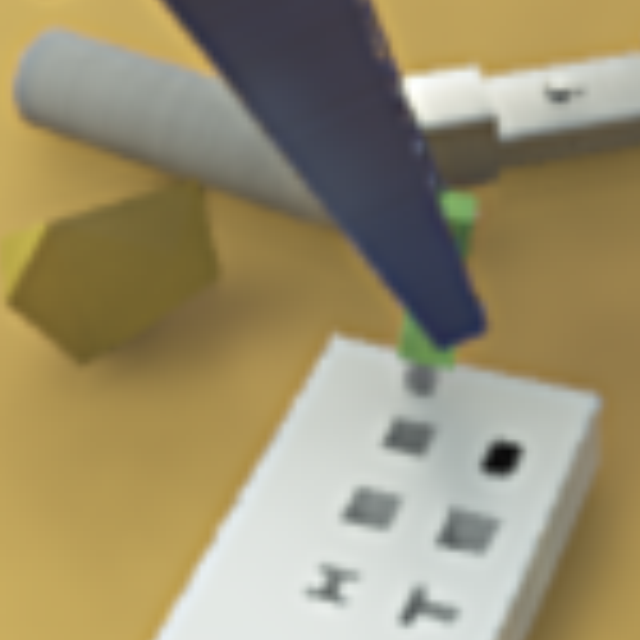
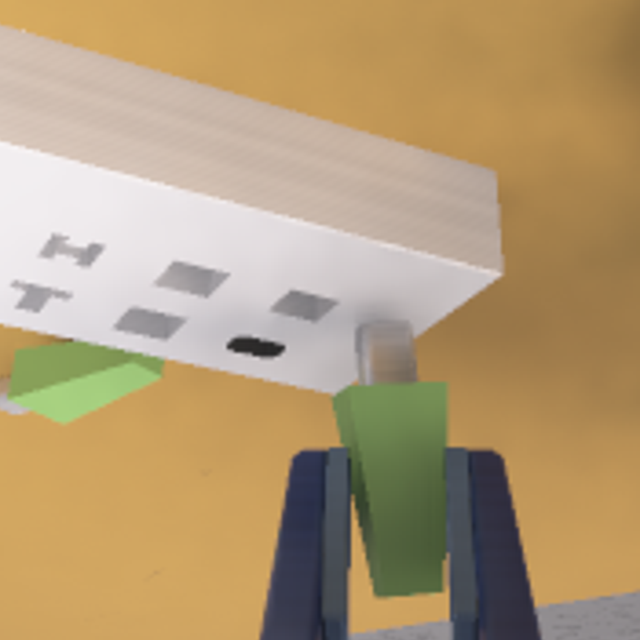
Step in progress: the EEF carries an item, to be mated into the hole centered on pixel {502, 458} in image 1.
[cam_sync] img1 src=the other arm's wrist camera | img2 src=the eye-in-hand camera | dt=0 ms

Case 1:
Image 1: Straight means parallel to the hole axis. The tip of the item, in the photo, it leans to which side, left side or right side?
left
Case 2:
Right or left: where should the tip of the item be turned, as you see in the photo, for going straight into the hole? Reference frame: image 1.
right
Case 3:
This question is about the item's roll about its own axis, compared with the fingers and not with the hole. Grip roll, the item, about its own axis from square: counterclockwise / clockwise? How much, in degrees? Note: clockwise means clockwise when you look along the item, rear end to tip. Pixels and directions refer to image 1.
Unclear from this view: somewhere between 33° clockwise and 2° clockwise. A closer look or another angle would help.
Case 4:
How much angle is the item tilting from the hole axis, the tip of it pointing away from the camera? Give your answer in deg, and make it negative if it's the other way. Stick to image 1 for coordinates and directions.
-7
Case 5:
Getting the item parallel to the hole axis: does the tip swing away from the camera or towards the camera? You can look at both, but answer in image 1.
away
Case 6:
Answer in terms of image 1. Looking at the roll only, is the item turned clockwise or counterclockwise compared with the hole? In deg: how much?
Can't tell exactly from this view: probably between 5° clockwise and 26° counterclockwise. I'd look again from closer, or from another side.
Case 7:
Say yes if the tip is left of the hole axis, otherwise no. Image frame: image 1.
yes
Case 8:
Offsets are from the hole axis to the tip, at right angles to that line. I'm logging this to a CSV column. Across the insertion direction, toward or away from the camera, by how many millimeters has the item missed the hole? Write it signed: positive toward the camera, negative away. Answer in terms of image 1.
-14
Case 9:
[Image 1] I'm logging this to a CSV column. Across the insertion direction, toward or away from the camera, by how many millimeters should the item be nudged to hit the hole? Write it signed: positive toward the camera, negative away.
14
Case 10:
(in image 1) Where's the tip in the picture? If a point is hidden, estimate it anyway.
(419, 382)
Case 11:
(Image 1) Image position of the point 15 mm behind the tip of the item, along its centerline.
(439, 291)
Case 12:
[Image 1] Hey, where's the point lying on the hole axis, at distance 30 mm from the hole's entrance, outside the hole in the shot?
(500, 284)
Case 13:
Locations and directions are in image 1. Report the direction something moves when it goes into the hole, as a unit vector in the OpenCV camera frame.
[0.02, 0.77, 0.63]
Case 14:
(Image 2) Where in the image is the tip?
(382, 326)
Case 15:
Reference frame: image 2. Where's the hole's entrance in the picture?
(256, 347)
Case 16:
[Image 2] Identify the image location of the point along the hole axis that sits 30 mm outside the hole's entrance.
(241, 613)
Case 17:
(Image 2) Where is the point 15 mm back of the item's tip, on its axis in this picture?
(396, 463)
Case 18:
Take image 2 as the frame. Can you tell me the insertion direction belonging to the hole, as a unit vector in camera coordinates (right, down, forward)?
[0.02, -0.79, 0.61]
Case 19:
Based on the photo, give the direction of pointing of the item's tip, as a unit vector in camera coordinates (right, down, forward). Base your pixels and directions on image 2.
[-0.08, -0.91, 0.41]
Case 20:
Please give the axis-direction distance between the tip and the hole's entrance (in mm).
1
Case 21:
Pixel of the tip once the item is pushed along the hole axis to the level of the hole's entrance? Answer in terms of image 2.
(382, 316)
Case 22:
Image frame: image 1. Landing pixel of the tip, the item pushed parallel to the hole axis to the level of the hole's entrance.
(419, 388)
